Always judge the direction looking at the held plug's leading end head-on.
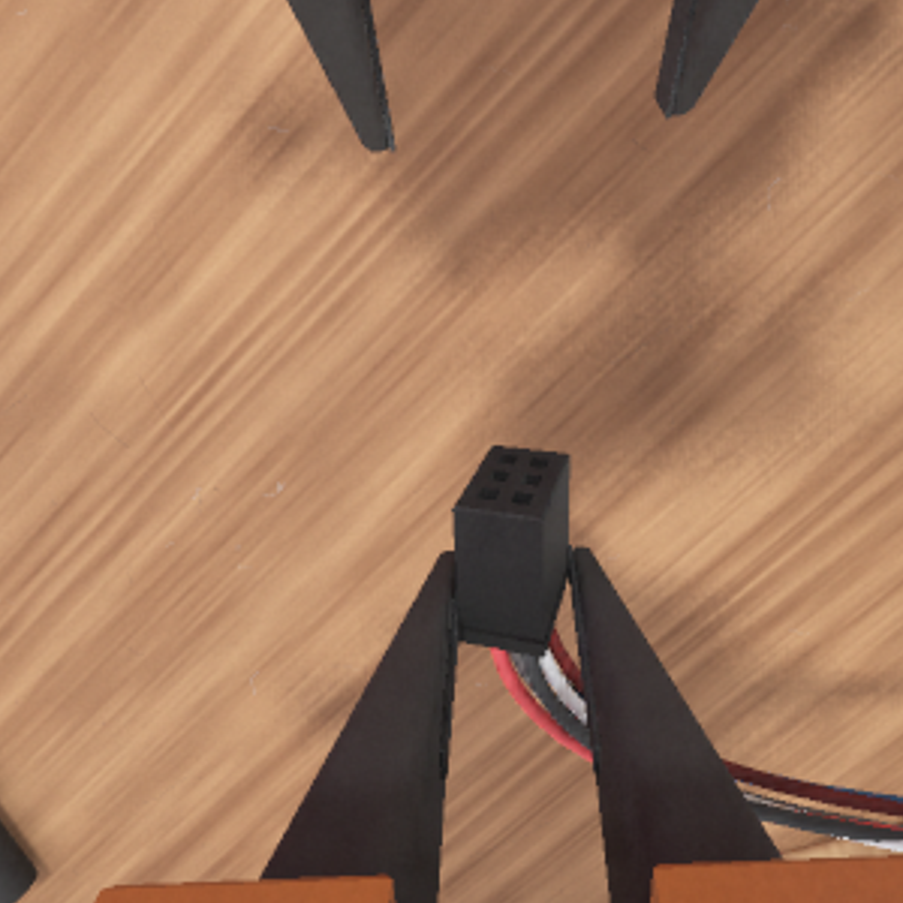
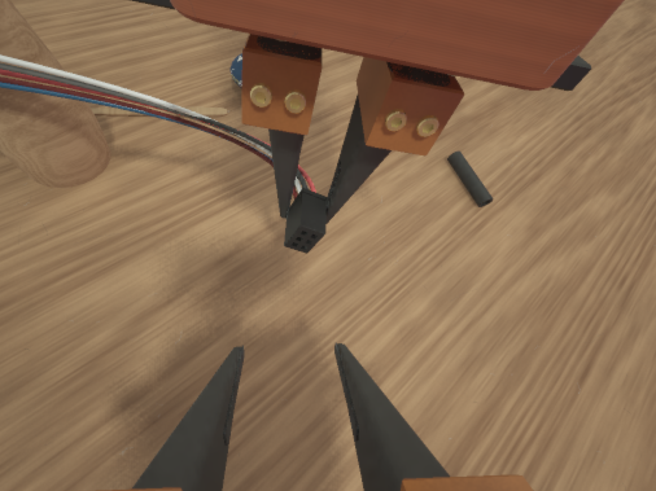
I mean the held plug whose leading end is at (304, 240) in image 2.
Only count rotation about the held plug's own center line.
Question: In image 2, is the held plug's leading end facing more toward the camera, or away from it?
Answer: Toward
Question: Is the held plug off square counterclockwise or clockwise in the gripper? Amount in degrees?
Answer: Clockwise, 16°
